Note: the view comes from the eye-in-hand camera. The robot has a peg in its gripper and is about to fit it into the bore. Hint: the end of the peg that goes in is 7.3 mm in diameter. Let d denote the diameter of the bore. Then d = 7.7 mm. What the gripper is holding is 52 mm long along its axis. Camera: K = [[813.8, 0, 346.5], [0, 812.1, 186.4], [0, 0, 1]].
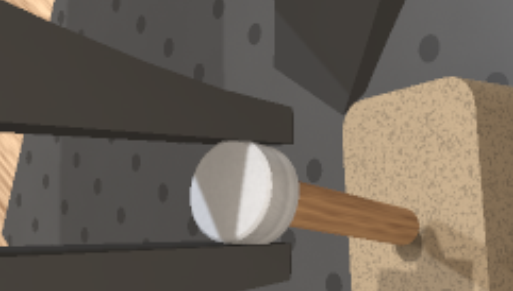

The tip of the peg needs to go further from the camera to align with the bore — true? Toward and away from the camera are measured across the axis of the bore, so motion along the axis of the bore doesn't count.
yes
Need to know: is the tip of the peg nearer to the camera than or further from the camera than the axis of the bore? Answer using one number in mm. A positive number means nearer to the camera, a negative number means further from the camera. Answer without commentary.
5.8
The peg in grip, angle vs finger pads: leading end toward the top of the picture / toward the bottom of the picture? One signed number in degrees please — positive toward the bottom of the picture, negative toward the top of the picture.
7
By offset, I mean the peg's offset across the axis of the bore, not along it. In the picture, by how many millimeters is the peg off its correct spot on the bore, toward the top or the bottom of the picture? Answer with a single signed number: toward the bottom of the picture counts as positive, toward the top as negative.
-3.5 mm
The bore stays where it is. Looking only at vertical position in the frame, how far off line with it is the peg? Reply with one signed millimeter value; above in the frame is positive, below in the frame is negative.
+3.5 mm
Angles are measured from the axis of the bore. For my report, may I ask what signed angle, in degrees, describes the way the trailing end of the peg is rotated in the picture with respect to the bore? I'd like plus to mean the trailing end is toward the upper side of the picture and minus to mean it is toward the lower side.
+6°
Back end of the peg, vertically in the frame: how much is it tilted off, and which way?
6°, up
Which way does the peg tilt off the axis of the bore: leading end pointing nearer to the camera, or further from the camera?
further
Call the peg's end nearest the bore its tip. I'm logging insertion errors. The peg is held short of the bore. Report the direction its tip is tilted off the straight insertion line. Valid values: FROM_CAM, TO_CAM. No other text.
FROM_CAM
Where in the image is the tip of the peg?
(402, 226)
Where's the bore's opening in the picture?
(406, 243)
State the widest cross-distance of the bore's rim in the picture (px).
37 px
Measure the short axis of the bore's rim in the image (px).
27 px
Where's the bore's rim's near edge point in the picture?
(420, 243)
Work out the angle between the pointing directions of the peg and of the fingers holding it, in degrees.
17°
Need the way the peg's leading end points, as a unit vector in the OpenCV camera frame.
[0.53, 0.14, 0.84]
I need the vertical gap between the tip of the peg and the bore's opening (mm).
7.3 mm
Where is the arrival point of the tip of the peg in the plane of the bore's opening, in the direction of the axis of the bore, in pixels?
(427, 226)
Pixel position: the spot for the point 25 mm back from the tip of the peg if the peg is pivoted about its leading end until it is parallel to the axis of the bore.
(302, 228)
